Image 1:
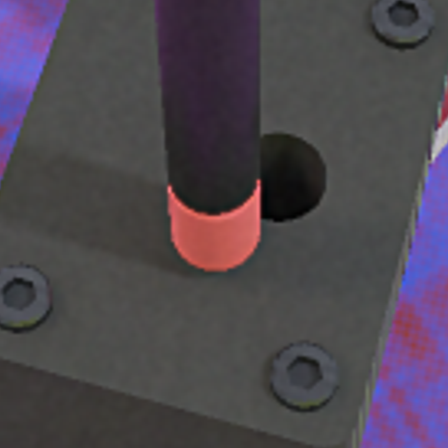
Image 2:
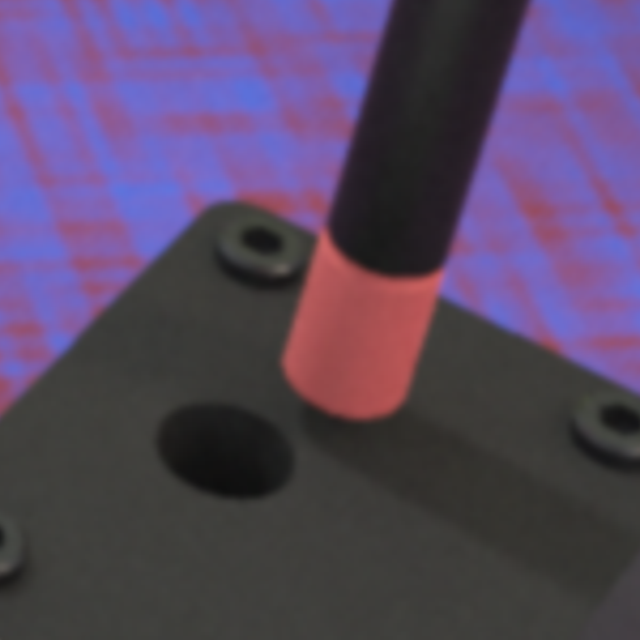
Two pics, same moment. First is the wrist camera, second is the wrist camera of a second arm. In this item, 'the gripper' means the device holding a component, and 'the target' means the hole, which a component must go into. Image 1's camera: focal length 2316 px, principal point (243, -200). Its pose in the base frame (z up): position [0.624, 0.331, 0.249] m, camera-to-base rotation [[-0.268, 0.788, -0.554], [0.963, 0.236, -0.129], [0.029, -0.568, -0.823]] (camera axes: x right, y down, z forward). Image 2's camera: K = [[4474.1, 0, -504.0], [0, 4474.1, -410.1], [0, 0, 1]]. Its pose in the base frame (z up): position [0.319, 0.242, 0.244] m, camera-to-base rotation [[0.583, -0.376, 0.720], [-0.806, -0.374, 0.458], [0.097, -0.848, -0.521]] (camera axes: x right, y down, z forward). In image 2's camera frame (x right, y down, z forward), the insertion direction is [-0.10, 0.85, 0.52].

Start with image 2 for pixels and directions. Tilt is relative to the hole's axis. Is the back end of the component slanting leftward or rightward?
It slants rightward.
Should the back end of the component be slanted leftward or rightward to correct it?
It should be slanted leftward.
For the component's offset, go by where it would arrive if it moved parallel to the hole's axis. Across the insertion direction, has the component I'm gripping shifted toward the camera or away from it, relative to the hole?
It has shifted away from the camera.
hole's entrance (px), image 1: (278, 176)
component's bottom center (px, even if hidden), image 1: (216, 233)
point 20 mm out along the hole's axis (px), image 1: (288, 76)
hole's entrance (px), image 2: (225, 450)
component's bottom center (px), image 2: (341, 386)
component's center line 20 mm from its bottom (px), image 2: (415, 147)
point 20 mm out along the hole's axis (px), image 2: (284, 207)
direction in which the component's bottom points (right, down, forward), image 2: [-0.13, 0.84, 0.53]
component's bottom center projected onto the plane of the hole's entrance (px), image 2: (334, 412)
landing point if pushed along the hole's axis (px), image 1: (215, 244)
